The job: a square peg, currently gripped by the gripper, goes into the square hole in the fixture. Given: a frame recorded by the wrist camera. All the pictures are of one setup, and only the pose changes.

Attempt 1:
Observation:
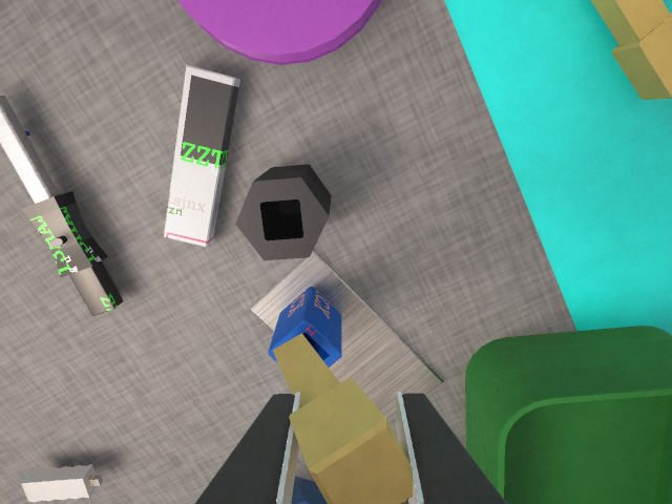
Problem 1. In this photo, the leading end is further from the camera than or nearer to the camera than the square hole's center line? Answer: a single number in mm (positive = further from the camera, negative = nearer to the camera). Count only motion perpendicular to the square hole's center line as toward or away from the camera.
-4
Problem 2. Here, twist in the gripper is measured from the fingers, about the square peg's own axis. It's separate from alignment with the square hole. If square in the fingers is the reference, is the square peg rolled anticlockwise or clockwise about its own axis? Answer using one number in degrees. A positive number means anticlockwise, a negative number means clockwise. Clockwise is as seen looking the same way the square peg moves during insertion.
26
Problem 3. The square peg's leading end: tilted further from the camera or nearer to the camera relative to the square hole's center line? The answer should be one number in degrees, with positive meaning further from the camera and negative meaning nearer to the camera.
16
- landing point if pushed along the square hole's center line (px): (297, 343)
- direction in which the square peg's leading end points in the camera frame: [-0.26, -0.06, 0.96]
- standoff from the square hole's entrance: 9 mm

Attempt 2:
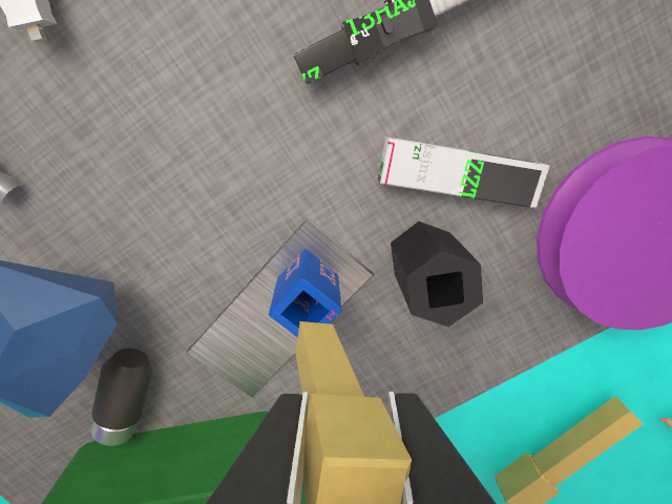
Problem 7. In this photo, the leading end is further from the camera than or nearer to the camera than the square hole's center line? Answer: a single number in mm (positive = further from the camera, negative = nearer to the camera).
3
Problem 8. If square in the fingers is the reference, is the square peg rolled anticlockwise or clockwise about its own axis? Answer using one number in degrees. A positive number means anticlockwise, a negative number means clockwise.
-10
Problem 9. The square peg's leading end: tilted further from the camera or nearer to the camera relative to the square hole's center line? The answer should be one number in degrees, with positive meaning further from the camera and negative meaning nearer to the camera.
9
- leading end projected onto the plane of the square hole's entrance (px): (314, 320)
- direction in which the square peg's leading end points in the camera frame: [-0.16, -0.18, 0.97]
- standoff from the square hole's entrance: 13 mm

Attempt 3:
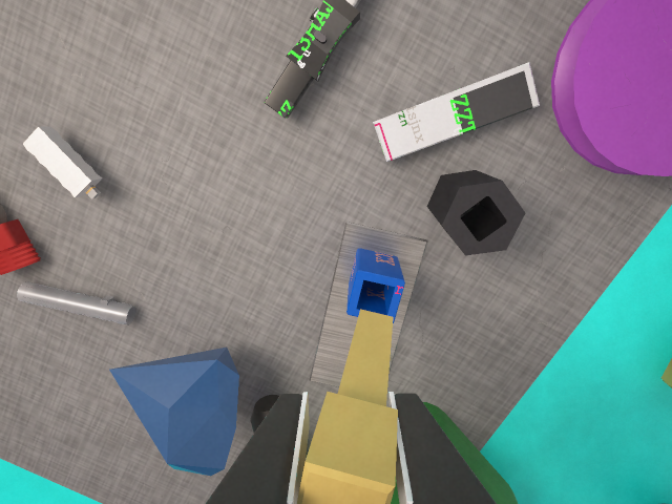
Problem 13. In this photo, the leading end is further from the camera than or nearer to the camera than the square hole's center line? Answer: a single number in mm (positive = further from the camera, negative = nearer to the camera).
-1
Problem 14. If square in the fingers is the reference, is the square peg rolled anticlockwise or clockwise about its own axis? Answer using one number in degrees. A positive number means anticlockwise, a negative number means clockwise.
-12
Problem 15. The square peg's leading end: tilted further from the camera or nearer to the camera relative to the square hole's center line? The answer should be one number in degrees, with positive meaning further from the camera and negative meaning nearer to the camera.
2
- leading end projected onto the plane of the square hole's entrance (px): (371, 296)
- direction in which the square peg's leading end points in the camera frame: [0.16, -0.26, 0.95]
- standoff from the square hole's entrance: 29 mm

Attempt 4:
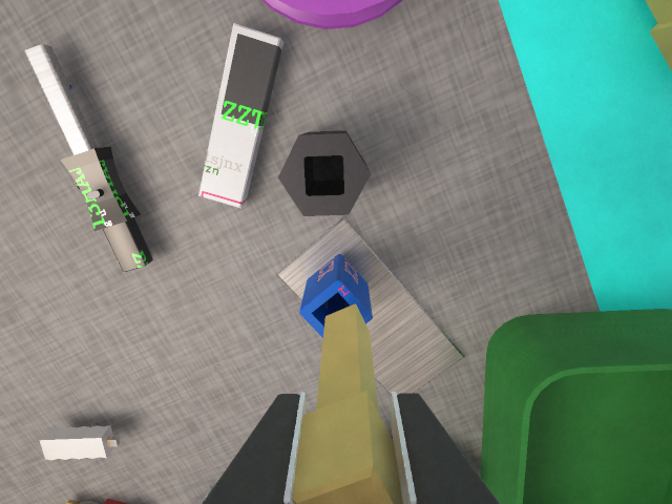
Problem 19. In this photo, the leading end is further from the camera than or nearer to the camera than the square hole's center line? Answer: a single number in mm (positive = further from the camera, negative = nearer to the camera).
-2
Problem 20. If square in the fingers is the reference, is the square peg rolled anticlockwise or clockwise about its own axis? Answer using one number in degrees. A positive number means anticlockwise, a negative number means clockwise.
24
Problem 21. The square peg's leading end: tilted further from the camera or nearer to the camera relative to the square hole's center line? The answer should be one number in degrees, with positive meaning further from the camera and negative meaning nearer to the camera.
0
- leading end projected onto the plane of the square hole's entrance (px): (347, 310)
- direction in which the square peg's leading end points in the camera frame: [0.02, -0.29, 0.96]
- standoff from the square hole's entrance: 11 mm

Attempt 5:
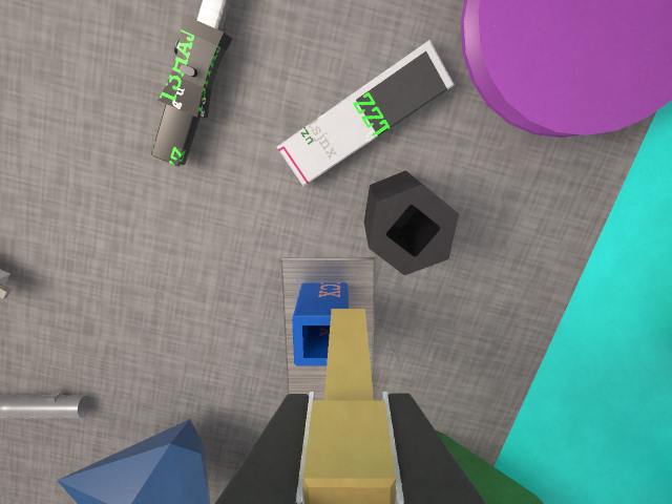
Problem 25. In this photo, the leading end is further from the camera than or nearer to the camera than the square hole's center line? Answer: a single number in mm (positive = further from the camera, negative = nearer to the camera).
-9
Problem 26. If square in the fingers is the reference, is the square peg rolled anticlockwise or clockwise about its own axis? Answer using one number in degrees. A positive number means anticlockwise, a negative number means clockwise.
0
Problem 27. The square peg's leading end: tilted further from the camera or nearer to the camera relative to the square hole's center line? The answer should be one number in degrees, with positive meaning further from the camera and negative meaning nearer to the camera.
0
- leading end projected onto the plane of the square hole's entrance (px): (348, 319)
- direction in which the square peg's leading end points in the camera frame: [0.02, -0.29, 0.96]
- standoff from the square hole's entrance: 3 mm

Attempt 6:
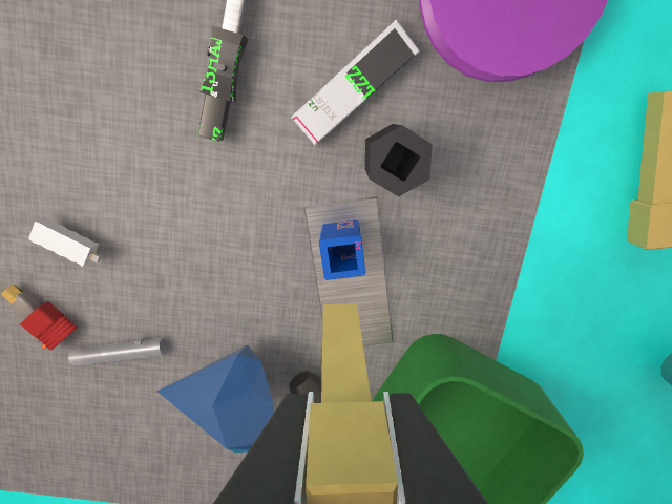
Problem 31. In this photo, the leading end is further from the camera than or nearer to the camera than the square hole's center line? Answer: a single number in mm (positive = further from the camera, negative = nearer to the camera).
2
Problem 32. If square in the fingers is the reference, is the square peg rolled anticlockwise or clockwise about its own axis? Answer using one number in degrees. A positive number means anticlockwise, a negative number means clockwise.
0
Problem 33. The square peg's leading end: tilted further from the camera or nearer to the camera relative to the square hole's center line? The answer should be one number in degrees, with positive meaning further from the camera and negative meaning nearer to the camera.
-2
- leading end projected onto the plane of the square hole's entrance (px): (340, 263)
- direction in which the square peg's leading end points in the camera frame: [-0.02, -0.32, 0.95]
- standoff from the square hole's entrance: 61 mm

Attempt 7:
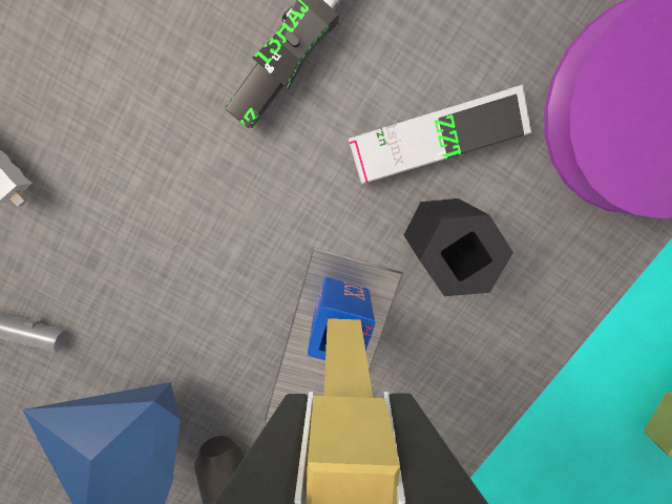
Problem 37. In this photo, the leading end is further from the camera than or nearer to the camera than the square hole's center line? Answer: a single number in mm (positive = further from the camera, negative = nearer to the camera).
-3
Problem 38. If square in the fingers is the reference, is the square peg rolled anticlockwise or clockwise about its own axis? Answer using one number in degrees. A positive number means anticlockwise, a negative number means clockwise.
-4
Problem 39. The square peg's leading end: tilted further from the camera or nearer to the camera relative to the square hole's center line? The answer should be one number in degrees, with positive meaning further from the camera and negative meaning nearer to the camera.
3
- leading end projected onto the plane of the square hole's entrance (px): (343, 330)
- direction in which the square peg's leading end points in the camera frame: [0.00, -0.21, 0.98]
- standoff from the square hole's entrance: 3 mm

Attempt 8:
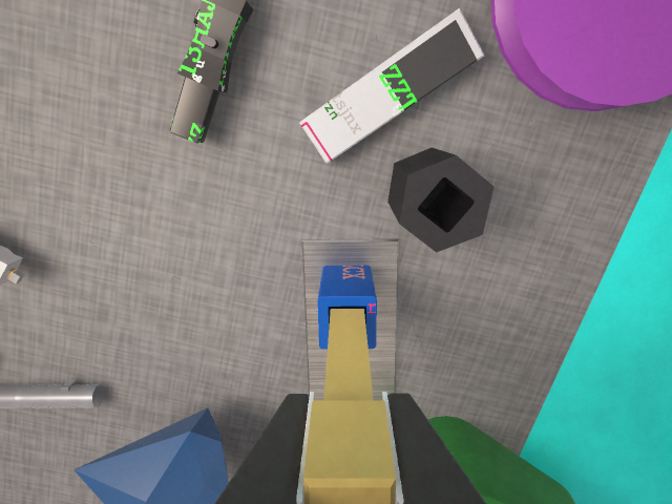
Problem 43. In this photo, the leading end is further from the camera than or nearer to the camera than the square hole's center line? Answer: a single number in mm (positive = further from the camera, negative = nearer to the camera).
0
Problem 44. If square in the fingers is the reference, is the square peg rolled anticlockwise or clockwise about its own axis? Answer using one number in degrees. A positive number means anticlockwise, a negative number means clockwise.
0
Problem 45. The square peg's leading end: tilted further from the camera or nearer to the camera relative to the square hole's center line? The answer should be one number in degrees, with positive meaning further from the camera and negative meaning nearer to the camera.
0
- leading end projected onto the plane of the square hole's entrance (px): (347, 323)
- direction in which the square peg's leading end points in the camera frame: [0.02, -0.29, 0.96]
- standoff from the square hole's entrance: 0 mm
